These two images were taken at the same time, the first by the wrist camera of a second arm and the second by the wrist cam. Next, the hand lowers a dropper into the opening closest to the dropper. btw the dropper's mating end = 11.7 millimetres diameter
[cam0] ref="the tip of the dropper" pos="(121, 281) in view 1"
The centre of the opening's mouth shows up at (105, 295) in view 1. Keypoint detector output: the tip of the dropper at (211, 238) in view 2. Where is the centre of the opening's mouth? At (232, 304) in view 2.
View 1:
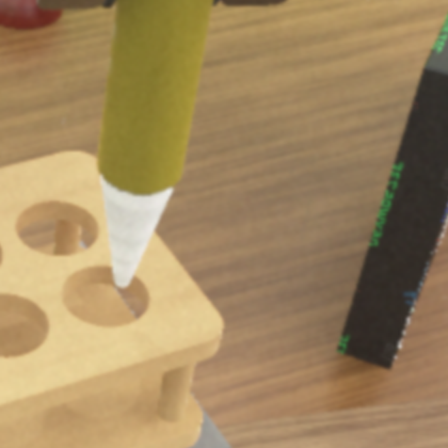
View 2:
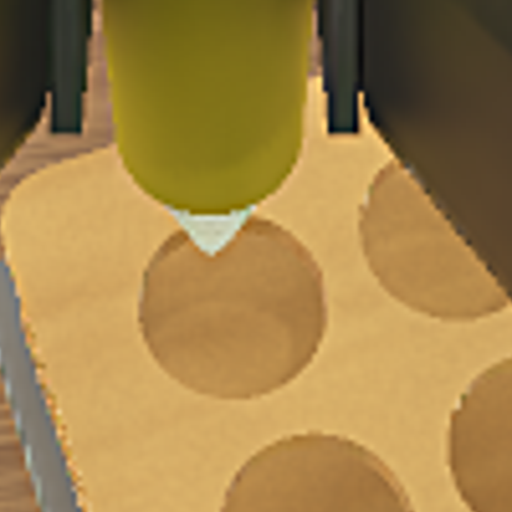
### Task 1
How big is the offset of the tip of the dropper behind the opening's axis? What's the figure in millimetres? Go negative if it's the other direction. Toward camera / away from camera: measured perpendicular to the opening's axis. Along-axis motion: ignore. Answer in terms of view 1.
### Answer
-2.9
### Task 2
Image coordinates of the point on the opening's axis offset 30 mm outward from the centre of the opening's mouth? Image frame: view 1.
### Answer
(123, 155)
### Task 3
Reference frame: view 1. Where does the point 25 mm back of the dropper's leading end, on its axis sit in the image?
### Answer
(140, 162)
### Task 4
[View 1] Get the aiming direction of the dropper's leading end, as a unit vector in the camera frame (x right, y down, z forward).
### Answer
[-0.02, 0.71, 0.70]
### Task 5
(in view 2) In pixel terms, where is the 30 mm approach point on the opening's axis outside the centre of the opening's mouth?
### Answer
(236, 177)
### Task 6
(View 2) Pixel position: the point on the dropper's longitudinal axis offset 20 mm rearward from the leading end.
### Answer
(210, 146)
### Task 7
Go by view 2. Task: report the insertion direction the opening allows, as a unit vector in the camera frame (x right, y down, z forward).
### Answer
[0.00, 0.46, 0.89]
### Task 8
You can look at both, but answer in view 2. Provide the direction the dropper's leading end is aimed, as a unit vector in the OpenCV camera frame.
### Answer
[0.01, 0.46, 0.89]
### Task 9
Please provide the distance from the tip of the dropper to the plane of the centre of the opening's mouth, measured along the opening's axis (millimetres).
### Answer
6.4 mm
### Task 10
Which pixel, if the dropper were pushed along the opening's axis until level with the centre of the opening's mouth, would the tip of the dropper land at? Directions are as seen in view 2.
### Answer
(211, 263)
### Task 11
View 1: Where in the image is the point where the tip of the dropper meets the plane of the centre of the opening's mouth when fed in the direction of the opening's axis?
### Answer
(118, 309)
